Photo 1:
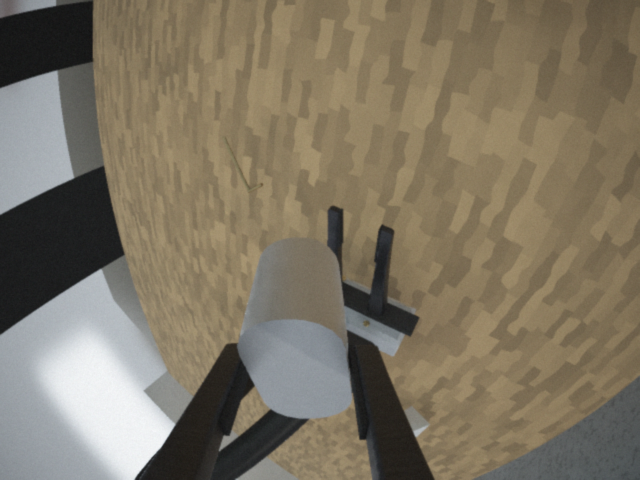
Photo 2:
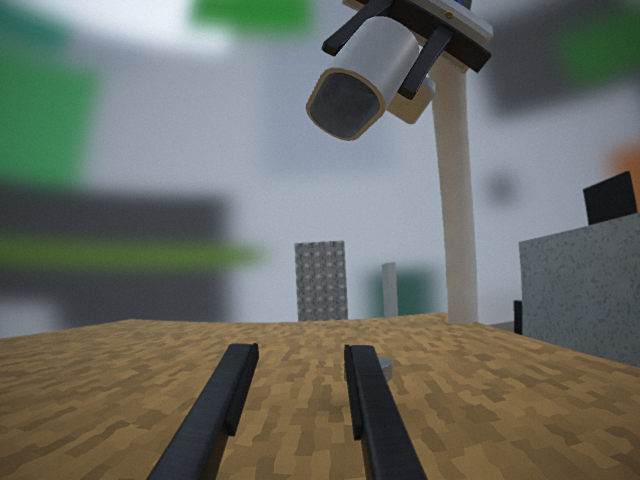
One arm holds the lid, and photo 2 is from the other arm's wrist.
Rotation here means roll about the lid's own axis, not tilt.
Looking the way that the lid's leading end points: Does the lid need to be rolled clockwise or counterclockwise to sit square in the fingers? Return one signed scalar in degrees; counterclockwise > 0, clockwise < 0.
-8
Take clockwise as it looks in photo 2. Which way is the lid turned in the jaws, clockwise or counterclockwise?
clockwise
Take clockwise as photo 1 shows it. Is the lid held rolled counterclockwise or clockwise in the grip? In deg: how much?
counterclockwise, 8°
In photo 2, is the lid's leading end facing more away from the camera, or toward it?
toward
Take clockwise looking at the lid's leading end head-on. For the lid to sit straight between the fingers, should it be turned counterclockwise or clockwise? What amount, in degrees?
counterclockwise, 8°
